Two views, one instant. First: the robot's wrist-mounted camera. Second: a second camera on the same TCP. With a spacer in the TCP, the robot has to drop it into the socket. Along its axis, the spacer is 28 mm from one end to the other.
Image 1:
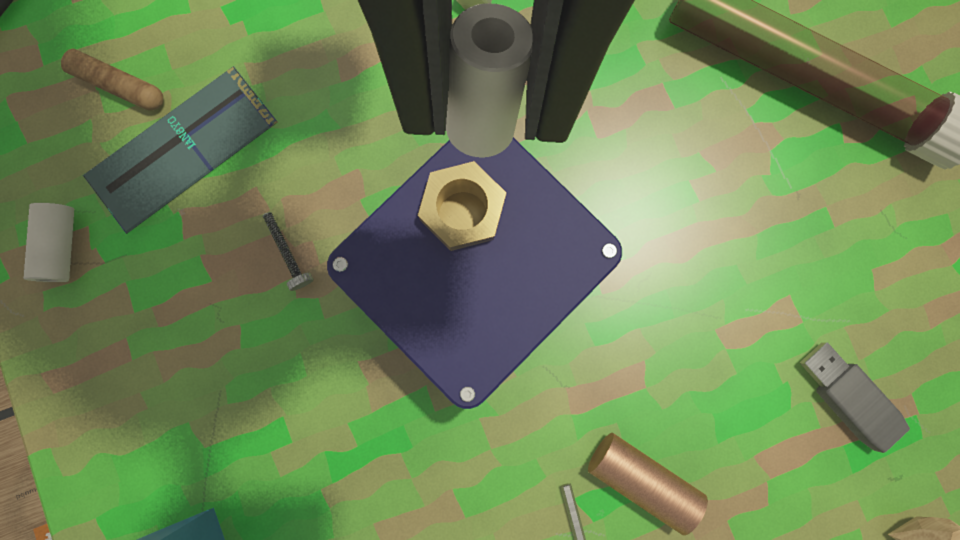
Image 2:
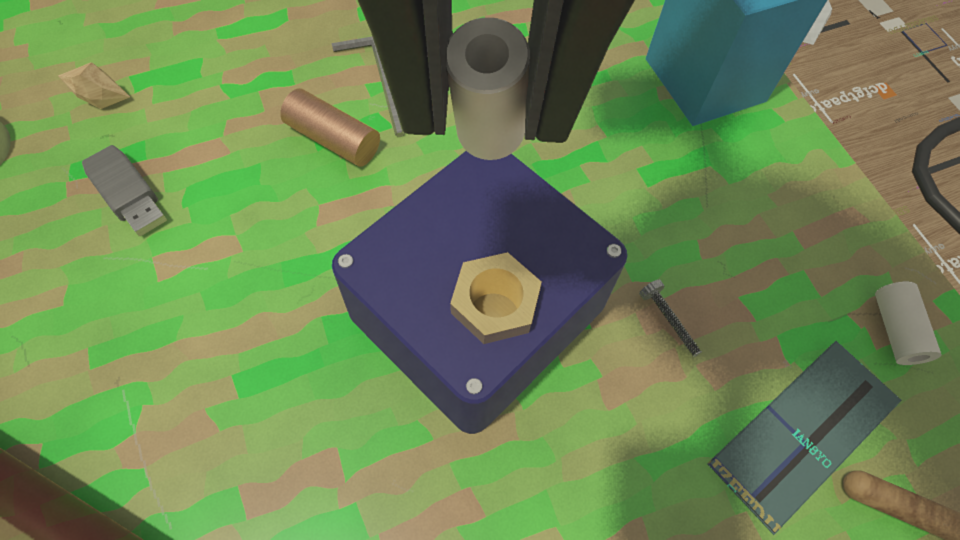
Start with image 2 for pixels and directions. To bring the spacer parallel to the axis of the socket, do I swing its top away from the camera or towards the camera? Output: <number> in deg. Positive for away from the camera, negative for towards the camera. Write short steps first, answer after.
If it were straight, the spacer would be seen about 39° from end-on
It's seen about 26° from end-on
Its top leans 39 - 26 = 13° towards the camera, so its bottom points away from the camera
=> 13
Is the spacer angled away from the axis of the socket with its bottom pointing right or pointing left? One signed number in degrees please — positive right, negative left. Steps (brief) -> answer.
Bottom at [490, 127]
20 mm back along its center line: [488, 77]
If it were straight, that would be at [495, 55]
The difference has a component of 5.0 px left
At about 5.64 px/mm, that's 5.0 / 5.64 = 0.9 mm
Its top leans asin(0.9 / 20) = 3° that way, so its bottom points right
=> 3
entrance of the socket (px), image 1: [462, 204]
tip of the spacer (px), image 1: [480, 127]
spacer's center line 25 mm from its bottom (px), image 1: [491, 46]
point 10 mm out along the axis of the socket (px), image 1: [461, 196]
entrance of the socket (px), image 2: [496, 292]
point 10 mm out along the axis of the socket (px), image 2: [498, 278]
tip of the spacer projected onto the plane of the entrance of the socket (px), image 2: [480, 289]
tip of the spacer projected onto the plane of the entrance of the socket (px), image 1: [477, 207]
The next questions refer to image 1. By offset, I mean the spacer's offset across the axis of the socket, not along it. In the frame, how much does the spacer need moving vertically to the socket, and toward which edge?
1.0 mm, toward the top edge
